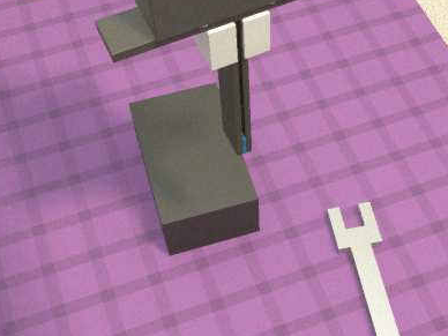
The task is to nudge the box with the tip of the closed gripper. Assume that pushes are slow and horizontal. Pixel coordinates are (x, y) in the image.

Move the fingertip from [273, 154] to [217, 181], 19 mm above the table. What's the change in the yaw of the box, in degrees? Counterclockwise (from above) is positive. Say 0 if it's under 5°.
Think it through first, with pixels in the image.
In the image, it goes mostly left.
The center of mass is at [193, 166].
The push's line passes below the center of mass.
Pushing left, below the center of mass, turns it clockwise.
Answer: -9
